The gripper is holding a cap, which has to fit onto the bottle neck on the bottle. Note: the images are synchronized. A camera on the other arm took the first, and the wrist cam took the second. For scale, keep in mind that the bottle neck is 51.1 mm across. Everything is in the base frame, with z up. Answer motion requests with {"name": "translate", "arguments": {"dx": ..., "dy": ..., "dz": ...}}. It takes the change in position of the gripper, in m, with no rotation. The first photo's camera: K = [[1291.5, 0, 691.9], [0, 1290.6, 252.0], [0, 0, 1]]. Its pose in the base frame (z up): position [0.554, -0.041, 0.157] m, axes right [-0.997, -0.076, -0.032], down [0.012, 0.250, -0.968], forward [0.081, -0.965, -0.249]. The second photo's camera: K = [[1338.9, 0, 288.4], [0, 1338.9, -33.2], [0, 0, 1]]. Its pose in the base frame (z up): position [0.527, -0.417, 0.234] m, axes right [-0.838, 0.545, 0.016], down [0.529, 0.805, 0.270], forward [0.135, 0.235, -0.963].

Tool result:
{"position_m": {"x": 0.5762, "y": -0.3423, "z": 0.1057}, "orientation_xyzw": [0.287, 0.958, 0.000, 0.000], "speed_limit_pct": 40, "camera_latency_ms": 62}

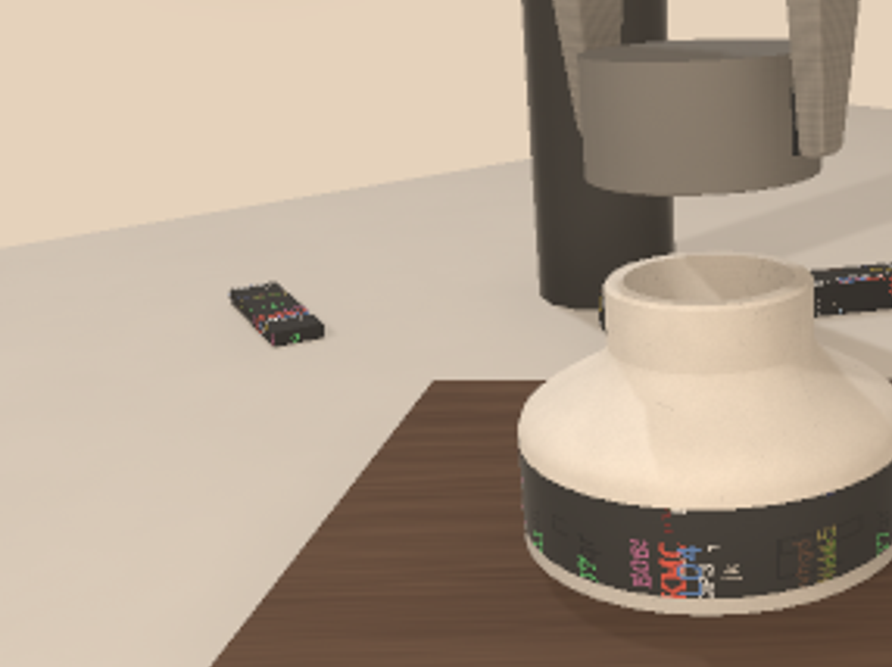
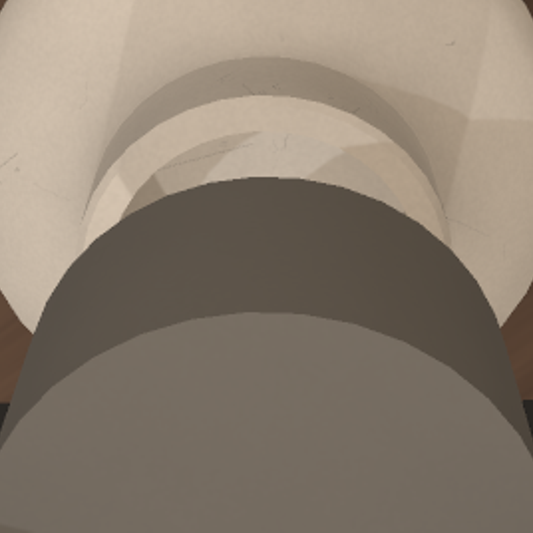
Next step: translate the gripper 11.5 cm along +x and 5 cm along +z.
{"name": "translate", "arguments": {"dx": 0.1150, "dy": 0.0000, "dz": 0.0500}}
